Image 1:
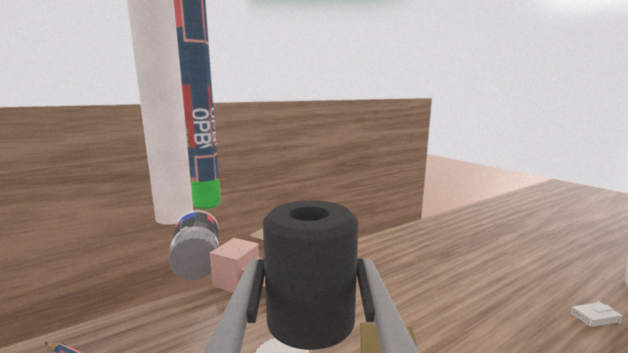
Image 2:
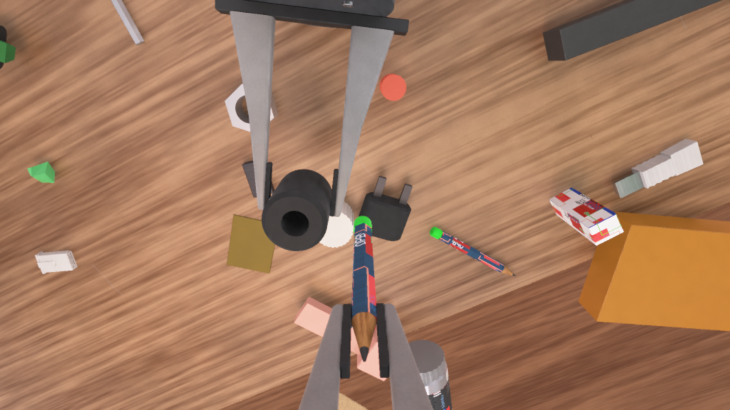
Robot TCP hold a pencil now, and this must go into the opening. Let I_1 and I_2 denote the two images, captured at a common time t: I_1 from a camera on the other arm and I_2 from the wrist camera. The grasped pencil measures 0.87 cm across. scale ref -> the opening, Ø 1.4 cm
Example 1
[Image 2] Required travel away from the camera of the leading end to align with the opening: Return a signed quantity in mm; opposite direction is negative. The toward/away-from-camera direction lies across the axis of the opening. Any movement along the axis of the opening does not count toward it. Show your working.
Image 2: leading end at [362, 223], opening at [294, 223]
Image 1: leading end at [207, 205], opening at [309, 213]
Let g be the gap along the axis, d the offset away from image 2's camera, and s the offset to the right in image 2
s ≈ 32.4 mm
In image 2 it looks -11.5 mm out along the axis: 0.43 g + 0.89 d - 0.18 s = -11.5
In image 1 it looks 2.6 mm out along the axis: 0.94 g + 0.35 d + 0.04 s = 2.6
Solving: g = 4.6 mm, d = -8.6 mm
Final answer: 8.6
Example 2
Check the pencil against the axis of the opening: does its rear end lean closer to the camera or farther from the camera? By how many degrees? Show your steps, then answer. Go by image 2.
If it were straight, the pencil would be seen about 23° from end-on
It's seen about 23° from end-on
Its rear end leans 23 - 23 = 0°
Final answer: 0°
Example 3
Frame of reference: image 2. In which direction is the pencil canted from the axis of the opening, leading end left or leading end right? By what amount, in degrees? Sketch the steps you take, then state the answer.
Leading end at [362, 223]
50 mm back along its center line: [363, 277]
If it were straight, that would be at [363, 278]
The difference has a component of 0.4 px left
At about 2.74 px/mm, that's 0.4 / 2.74 = 0.1 mm
Its rear end leans asin(0.1 / 50) = 0° that way
Final answer: 0°
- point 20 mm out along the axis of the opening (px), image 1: [308, 156]
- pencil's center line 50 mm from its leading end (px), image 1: [193, 41]
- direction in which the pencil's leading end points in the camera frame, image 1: [0.00, 0.97, 0.25]
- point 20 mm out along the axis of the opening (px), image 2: [287, 241]
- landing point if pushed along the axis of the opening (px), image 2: [362, 219]
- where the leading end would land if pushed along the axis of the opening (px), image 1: [208, 219]
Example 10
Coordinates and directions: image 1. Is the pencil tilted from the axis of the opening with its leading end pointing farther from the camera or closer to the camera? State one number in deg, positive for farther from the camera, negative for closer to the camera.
0
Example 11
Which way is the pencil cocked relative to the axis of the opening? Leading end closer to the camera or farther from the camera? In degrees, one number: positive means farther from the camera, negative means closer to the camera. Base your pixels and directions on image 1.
0
